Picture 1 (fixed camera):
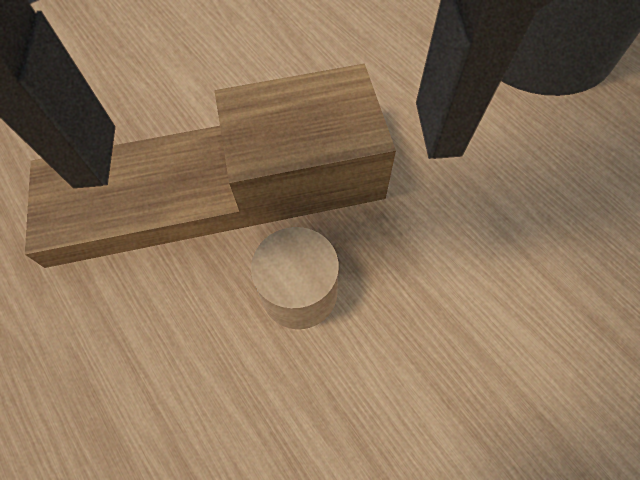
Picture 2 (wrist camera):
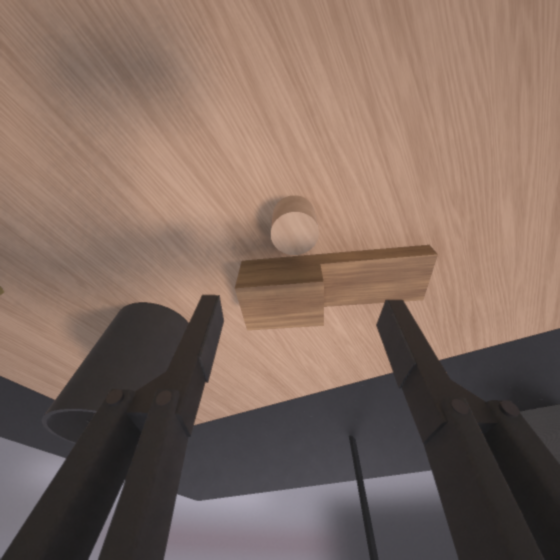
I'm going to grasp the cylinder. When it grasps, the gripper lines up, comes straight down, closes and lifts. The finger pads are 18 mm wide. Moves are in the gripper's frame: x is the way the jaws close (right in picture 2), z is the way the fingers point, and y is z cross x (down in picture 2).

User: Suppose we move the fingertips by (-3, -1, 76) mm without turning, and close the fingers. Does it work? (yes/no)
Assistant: yes
